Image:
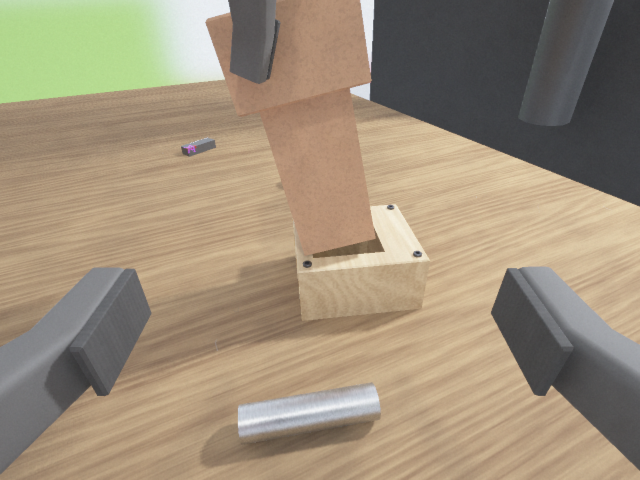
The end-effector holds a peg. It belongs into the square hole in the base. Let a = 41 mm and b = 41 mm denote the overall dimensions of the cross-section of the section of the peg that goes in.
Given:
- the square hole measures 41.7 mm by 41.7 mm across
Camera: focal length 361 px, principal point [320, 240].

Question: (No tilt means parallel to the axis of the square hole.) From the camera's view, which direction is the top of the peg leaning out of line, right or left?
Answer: Left
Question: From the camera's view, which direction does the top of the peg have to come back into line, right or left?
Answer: Right
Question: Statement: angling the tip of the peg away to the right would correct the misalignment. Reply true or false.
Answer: false
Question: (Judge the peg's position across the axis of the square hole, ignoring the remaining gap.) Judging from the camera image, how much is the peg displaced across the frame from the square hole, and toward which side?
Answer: 5.0 mm toward the left
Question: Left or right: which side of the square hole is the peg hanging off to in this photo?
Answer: left
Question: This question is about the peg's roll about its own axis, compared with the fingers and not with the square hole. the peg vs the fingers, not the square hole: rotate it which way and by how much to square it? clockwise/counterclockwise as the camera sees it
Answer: clockwise, 24°
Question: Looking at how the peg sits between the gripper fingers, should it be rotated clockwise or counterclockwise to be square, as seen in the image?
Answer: Clockwise
